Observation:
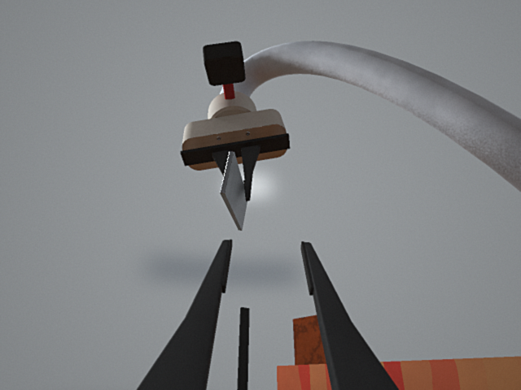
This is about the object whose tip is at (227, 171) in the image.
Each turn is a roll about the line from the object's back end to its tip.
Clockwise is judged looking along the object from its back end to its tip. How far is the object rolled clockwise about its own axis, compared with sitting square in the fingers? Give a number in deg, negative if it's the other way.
-18
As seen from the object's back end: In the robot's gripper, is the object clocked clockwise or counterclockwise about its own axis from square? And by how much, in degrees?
18° counterclockwise
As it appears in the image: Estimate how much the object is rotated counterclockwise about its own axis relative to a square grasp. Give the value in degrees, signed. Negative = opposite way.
-18
